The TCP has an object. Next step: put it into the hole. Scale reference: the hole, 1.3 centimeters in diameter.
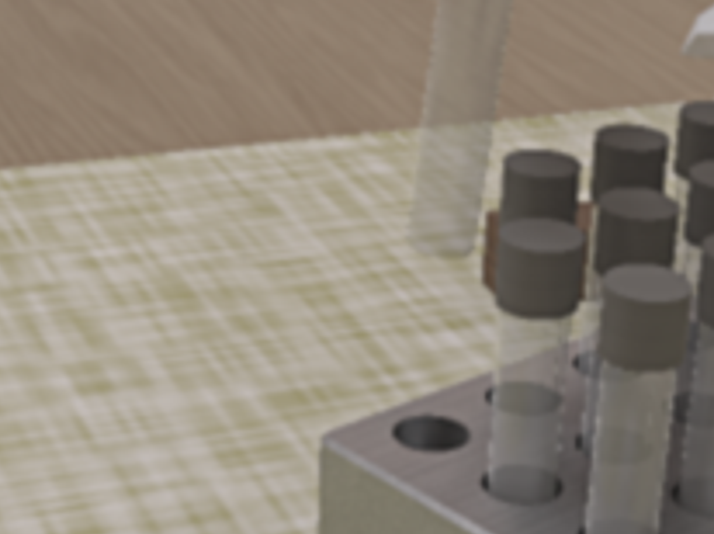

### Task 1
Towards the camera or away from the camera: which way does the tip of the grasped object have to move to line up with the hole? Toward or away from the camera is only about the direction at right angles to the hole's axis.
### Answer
Away
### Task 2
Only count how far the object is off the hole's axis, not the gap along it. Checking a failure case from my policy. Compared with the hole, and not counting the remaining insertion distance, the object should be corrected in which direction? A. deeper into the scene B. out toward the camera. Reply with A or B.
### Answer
A
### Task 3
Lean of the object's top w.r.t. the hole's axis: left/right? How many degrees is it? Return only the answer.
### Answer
5° right
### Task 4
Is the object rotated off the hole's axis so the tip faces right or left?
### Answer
Left
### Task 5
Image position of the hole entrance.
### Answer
(431, 433)
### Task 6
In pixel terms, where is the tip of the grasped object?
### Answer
(439, 246)
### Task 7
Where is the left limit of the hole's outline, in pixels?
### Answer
(391, 431)
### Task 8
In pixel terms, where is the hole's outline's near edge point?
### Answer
(430, 452)
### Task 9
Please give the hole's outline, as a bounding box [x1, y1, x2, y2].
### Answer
[391, 415, 470, 452]
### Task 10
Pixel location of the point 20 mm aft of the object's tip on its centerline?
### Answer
(457, 120)
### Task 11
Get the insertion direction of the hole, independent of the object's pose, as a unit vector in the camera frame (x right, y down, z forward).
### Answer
[-0.06, 0.87, 0.49]
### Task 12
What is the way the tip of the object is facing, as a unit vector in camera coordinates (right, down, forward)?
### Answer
[-0.15, 0.88, 0.45]
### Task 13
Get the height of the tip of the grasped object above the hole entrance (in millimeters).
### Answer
35.2
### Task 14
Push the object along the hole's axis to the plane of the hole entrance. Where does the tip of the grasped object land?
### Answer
(428, 450)
